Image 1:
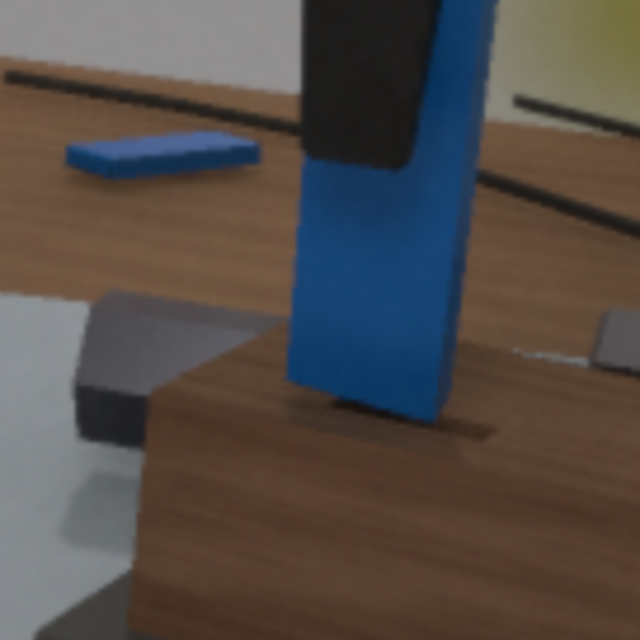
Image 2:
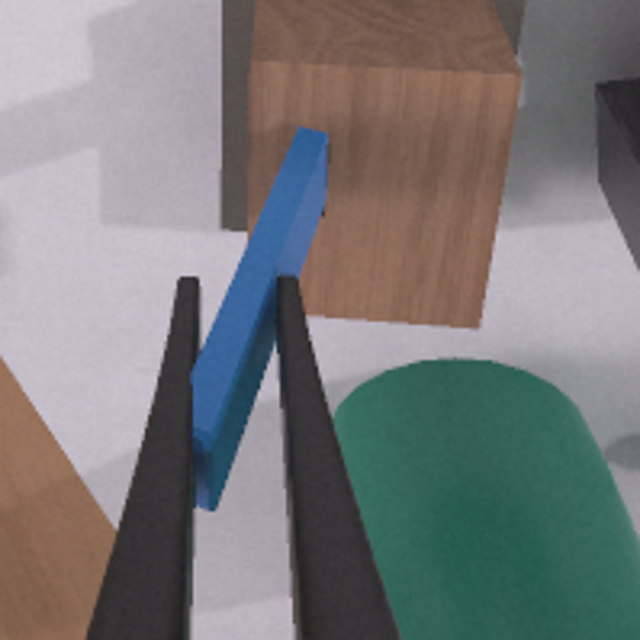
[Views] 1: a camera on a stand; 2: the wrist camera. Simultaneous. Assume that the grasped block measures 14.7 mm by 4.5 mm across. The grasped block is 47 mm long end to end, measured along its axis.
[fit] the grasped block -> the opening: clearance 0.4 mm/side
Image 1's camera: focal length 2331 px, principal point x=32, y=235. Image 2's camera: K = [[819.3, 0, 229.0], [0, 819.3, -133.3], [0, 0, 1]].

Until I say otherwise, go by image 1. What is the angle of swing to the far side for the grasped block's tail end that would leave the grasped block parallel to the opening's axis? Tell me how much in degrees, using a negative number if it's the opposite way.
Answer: 17
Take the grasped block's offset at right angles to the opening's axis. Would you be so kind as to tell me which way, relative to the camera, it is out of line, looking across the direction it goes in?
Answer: Away from the camera
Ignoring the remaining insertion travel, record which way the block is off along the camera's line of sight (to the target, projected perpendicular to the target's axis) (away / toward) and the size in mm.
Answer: Away, 1.6 mm
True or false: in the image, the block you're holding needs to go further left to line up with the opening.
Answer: False
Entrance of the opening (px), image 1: x=411, y=417
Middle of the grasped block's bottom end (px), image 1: x=366, y=395
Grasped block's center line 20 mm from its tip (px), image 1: x=384, y=210
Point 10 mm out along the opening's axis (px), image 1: x=424, y=314
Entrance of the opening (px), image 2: x=311, y=180
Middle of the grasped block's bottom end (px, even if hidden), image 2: x=313, y=162
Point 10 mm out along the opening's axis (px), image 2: x=311, y=228
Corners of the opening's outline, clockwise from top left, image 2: x=296, y=140, x=330, y=142, x=325, y=217, x=293, y=215
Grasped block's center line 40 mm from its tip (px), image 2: x=217, y=407
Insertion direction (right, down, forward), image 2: [0.08, -0.38, 0.92]
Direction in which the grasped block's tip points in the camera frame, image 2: [0.37, -0.42, 0.83]
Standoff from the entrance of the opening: 1.1 mm
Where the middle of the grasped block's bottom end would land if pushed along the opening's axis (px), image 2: x=313, y=157
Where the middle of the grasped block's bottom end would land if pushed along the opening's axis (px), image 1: x=365, y=405
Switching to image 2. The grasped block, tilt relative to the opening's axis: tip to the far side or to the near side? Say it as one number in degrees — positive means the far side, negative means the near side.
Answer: -4
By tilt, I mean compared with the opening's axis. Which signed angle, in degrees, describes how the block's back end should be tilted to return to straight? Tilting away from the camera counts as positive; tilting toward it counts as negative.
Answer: -4°
